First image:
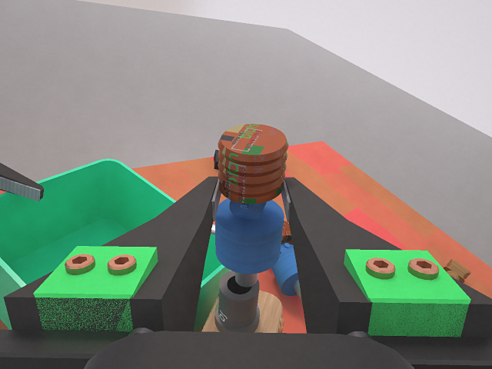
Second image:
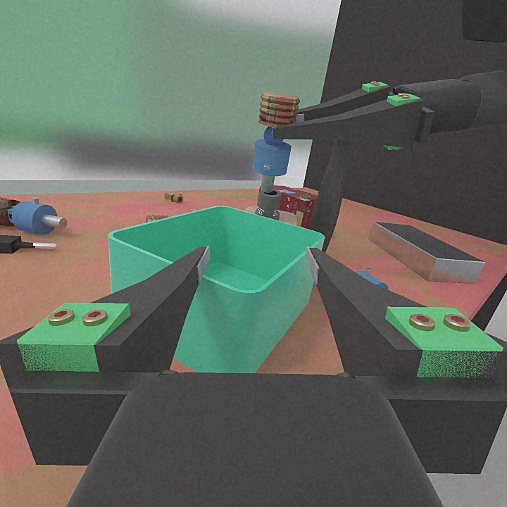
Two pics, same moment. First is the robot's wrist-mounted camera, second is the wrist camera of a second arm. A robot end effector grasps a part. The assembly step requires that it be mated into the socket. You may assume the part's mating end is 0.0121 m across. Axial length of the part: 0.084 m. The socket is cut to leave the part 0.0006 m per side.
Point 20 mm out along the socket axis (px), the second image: (273, 172)
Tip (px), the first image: (246, 278)
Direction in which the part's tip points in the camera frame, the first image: [-0.04, 0.84, 0.54]
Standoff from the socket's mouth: 0 mm
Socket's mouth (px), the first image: (239, 284)
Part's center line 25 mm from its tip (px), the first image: (248, 244)
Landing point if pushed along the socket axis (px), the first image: (246, 279)
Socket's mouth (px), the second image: (270, 192)
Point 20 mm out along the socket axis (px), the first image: (241, 256)
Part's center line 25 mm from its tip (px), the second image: (270, 165)
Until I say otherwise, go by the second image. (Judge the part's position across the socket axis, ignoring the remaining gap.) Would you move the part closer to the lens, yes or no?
Yes
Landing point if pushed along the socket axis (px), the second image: (266, 190)
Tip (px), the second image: (266, 190)
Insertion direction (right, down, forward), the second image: [-0.10, 0.82, 0.57]
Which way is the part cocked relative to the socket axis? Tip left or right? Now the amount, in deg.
1 degree left
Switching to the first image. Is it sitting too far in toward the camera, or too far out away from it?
Too far out away from it
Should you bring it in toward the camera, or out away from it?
In toward the camera
